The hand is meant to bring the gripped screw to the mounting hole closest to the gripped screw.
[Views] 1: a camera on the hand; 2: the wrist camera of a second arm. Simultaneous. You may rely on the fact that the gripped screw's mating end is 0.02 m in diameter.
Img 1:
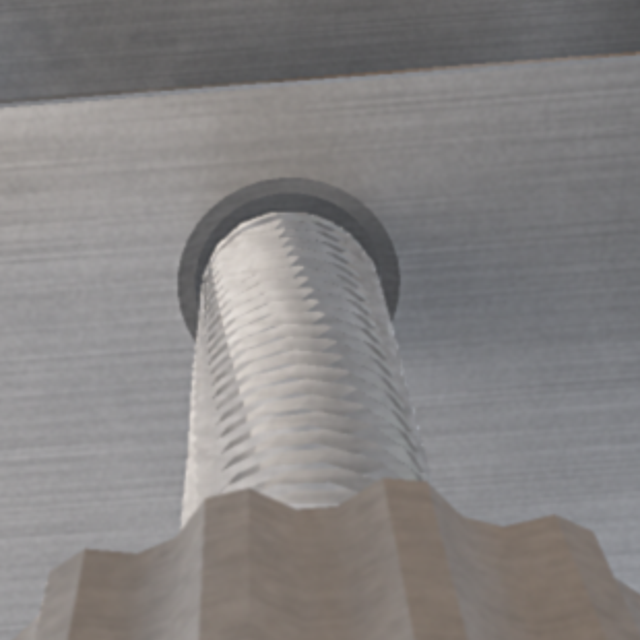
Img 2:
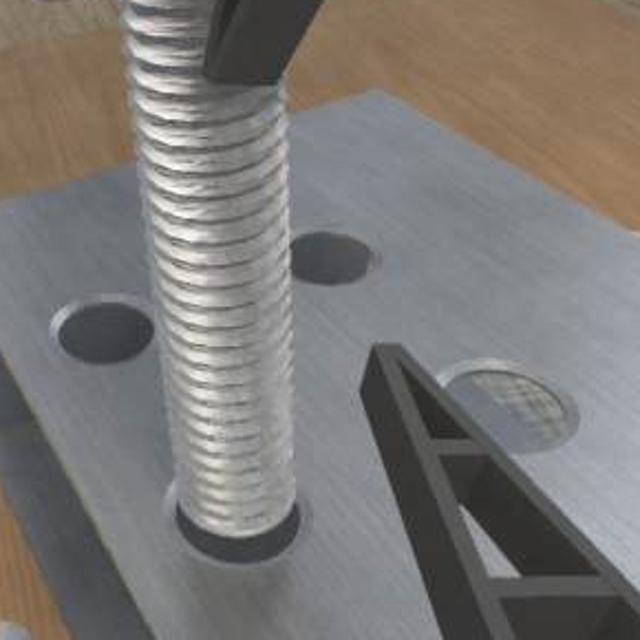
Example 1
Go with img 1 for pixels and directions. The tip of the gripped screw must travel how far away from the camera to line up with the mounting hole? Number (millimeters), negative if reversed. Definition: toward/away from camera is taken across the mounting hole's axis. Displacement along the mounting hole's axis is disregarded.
0.2

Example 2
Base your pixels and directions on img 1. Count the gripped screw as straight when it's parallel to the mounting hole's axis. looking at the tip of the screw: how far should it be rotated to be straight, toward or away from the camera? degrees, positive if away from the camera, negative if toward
-2°
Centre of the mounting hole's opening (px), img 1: x=288, y=285
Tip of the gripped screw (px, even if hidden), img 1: x=289, y=296
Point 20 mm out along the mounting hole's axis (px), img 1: x=295, y=350
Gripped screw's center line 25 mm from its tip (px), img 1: x=297, y=374
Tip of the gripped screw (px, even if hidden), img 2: x=235, y=492
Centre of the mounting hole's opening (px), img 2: x=236, y=509
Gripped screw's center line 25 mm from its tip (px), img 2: x=227, y=382
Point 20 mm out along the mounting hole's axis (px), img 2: x=235, y=423
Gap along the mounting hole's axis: 4.3 mm
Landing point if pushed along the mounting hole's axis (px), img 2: x=235, y=509
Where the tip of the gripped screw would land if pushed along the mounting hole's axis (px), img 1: x=288, y=283

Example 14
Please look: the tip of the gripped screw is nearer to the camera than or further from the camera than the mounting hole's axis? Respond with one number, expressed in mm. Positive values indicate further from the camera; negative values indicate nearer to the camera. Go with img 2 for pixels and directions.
-0.1
